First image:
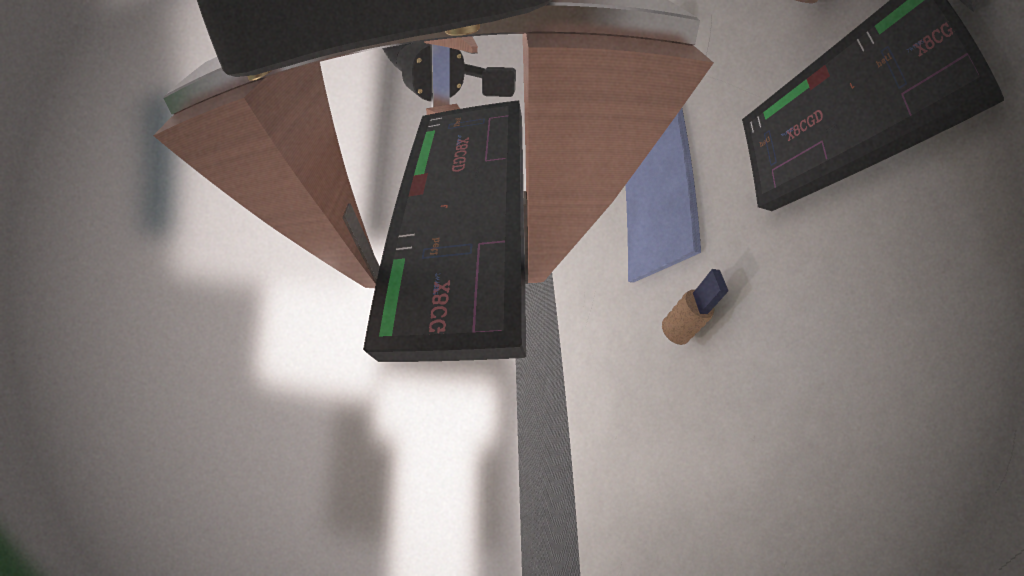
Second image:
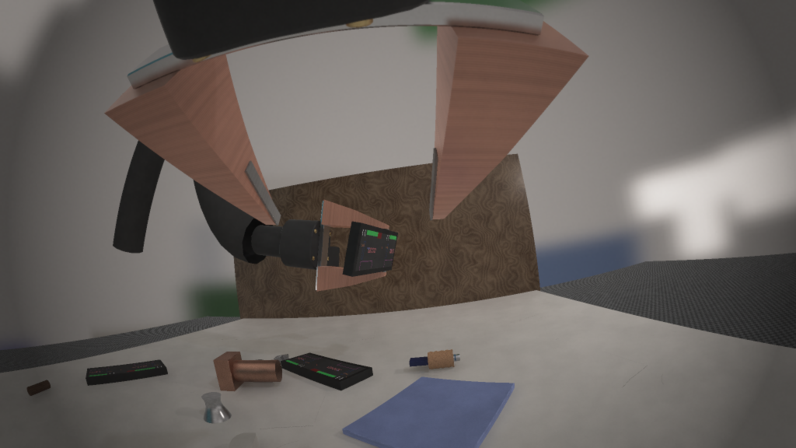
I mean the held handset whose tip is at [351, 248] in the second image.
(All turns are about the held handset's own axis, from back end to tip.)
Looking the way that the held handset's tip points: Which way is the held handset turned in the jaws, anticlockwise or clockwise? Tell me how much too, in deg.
Anticlockwise, 7°

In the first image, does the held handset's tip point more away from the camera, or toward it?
Away
